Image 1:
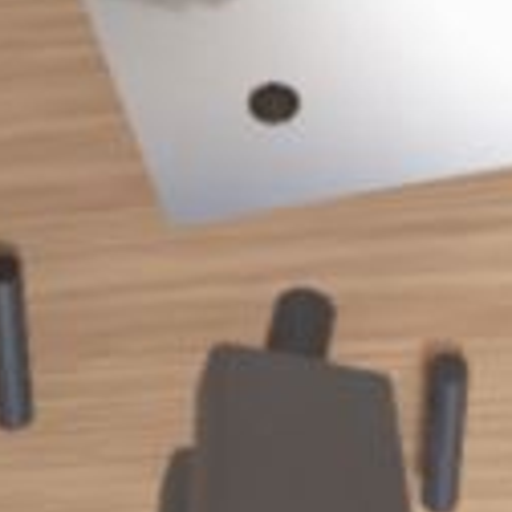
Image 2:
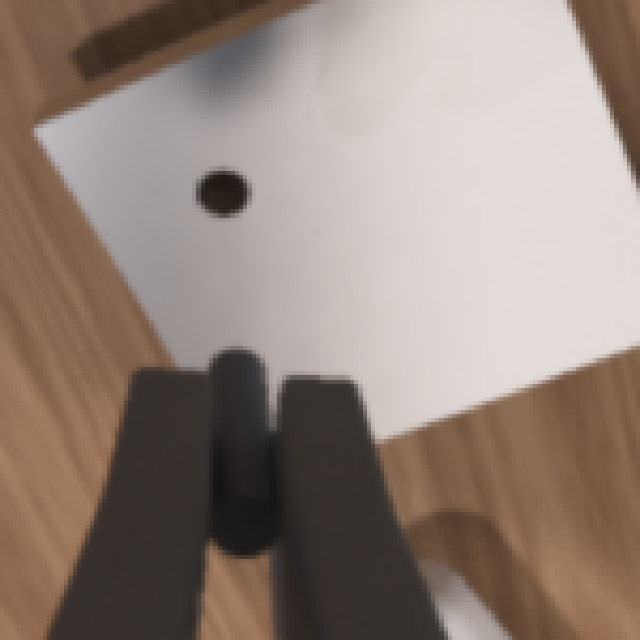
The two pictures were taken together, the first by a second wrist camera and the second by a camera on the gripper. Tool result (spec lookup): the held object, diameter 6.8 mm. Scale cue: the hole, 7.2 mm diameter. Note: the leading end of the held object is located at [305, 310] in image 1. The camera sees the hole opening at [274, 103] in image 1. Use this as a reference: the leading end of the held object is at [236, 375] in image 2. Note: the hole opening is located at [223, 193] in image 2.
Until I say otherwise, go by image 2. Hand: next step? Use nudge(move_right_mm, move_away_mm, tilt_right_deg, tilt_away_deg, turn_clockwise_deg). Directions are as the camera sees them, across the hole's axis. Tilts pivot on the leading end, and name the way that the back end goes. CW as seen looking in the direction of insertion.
nudge(-1.1, -3.2, -1, 12, 0)
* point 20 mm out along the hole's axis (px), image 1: [274, 207]
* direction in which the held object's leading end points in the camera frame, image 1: [0.20, -0.46, 0.87]
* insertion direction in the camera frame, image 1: [0.00, -0.51, 0.86]
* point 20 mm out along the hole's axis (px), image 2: [225, 273]
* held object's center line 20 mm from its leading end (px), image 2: [240, 455]
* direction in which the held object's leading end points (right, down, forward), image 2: [0.07, -0.44, 0.90]
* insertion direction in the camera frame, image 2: [0.06, -0.61, 0.79]
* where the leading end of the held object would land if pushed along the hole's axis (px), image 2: [232, 214]
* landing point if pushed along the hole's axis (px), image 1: [299, 100]
